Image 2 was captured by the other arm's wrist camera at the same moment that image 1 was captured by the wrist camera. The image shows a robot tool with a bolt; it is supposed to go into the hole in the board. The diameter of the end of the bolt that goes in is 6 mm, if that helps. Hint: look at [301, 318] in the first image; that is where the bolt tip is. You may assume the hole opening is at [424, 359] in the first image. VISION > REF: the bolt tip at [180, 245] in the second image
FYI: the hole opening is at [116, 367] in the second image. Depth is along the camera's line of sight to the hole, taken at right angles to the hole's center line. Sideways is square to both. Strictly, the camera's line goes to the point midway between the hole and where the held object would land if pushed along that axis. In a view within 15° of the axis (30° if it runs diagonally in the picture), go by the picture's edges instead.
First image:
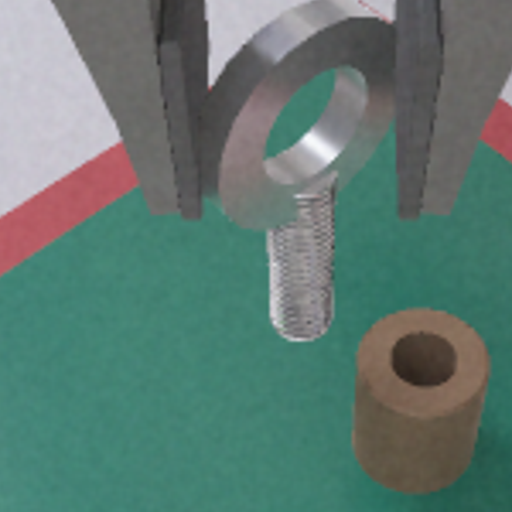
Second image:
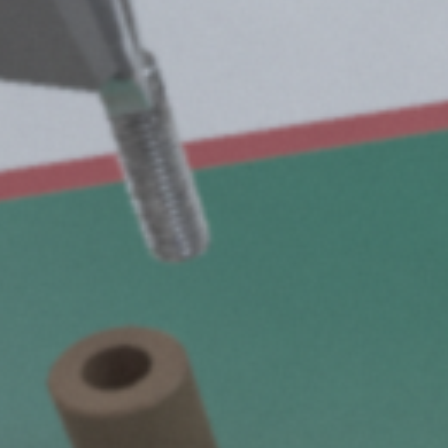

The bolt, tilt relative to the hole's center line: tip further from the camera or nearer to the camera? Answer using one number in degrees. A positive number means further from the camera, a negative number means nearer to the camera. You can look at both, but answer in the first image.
0.0
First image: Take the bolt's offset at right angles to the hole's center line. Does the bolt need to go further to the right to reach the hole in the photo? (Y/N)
Y
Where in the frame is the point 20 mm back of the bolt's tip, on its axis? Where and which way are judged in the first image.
[301, 174]
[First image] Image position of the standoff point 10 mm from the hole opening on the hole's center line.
[432, 297]
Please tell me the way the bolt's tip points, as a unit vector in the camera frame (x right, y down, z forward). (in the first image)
[0.00, 0.46, 0.89]
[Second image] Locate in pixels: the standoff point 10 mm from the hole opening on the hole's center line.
[86, 286]
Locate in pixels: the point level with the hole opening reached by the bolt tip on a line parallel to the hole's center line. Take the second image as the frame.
[196, 296]
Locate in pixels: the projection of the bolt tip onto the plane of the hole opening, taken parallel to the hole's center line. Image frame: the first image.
[301, 357]
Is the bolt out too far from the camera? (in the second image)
Yes
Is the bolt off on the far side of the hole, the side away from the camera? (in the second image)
Yes
